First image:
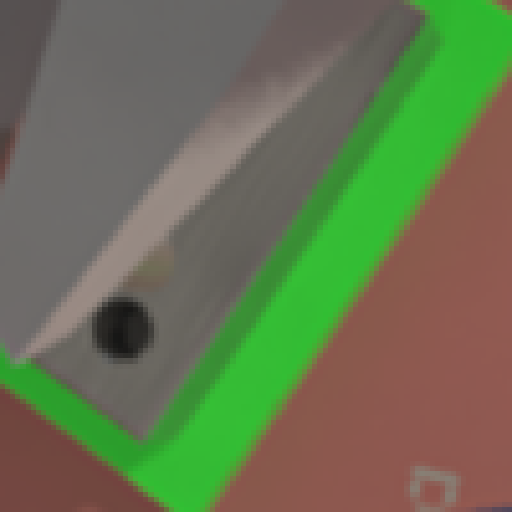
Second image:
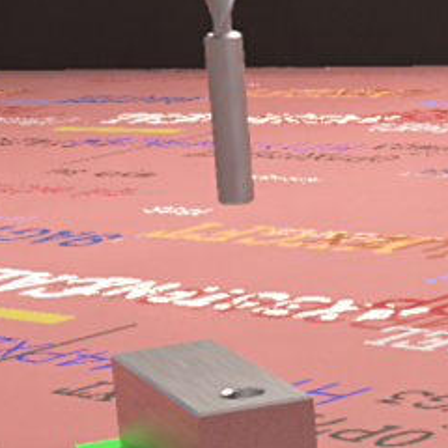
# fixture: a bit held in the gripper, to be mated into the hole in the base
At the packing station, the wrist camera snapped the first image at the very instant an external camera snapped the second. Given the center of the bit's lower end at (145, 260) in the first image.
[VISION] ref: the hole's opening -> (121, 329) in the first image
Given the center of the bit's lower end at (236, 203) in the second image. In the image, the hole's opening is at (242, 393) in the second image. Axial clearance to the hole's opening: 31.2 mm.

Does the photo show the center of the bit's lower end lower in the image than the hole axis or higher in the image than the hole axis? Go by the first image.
higher
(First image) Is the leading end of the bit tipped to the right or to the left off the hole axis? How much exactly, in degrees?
0 deg
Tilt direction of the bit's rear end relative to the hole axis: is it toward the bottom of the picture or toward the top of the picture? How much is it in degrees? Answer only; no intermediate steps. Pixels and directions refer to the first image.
0 deg
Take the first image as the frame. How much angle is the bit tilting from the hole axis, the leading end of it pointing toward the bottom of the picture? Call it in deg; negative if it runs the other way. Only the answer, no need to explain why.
0
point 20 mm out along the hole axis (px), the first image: (75, 323)
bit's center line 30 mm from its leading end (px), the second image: (222, 27)
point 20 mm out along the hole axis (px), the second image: (231, 279)
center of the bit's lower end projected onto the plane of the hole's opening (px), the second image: (252, 377)
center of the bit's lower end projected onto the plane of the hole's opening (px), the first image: (209, 277)
